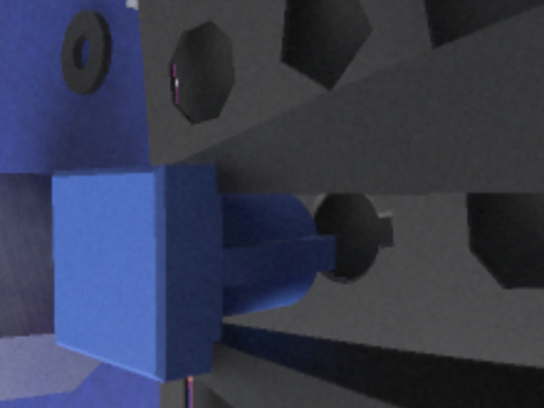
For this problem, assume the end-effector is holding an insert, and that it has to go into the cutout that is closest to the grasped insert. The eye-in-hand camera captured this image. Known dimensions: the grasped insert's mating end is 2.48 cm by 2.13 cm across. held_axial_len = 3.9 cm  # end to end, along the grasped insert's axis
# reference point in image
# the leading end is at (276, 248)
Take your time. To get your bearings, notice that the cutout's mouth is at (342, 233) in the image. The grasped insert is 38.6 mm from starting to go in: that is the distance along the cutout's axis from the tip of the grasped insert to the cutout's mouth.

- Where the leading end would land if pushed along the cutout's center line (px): (394, 240)
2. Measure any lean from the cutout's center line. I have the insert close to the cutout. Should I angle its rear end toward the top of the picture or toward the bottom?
Top
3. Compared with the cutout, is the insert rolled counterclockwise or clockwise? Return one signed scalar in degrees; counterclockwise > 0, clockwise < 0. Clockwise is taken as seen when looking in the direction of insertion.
-5.6
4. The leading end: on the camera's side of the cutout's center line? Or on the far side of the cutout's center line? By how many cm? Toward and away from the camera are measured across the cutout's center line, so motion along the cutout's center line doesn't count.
Camera's side, 1.52 cm
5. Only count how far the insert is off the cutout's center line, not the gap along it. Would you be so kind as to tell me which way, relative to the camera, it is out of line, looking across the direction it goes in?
Toward the camera
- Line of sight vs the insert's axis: 42.8 degrees
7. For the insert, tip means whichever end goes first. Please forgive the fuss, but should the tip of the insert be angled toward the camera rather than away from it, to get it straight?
Yes
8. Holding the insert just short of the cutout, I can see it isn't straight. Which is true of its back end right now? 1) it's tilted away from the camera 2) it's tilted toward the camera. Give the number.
2
